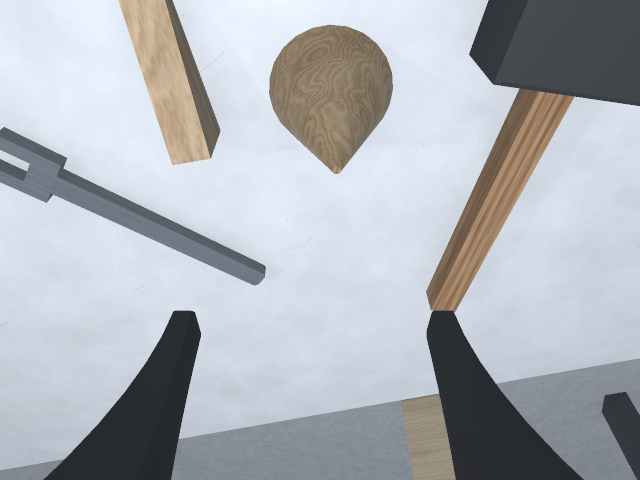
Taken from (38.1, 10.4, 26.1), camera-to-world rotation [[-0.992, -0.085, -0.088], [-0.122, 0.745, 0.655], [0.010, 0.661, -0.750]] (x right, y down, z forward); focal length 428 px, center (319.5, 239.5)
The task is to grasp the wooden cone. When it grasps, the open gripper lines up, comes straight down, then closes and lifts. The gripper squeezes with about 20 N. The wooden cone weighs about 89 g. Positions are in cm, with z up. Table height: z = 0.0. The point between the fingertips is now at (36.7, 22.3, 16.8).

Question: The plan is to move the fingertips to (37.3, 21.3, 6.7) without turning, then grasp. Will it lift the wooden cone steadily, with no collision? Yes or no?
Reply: Yes

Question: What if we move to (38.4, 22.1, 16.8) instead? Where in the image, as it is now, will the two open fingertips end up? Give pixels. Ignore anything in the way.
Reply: (147, 314) and (384, 314)

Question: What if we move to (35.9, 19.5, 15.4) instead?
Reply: (226, 237) and (468, 237)

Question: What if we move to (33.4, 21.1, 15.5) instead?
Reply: (299, 275) and (521, 275)

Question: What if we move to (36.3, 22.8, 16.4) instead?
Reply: (214, 322) and (435, 322)

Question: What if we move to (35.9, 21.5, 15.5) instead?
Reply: (228, 279) and (450, 279)

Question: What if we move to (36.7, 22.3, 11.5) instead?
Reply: (222, 224) and (404, 224)

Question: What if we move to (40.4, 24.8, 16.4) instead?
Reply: (107, 346) and (315, 345)

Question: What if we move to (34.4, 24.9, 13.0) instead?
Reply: (269, 292) and (444, 291)
